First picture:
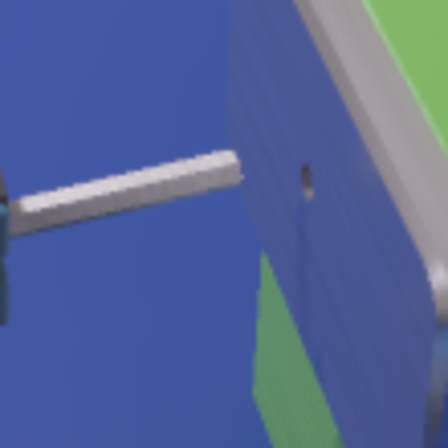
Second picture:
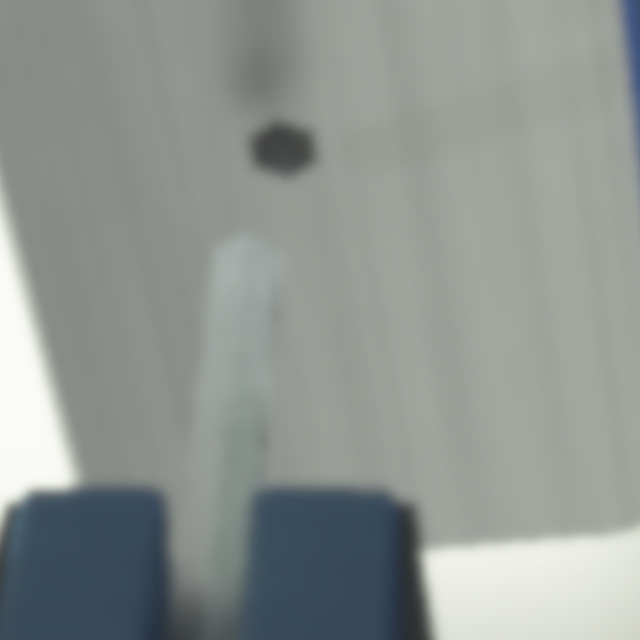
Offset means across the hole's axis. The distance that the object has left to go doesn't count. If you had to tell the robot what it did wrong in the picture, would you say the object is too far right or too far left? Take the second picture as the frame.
I'd say it's too far left.
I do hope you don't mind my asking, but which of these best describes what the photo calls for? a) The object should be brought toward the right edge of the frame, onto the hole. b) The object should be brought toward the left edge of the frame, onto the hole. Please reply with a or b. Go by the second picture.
a
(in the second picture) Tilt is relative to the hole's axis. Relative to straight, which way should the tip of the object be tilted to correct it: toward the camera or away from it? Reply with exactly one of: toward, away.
toward
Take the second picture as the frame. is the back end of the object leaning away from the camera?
no
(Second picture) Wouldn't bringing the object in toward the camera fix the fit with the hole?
Yes
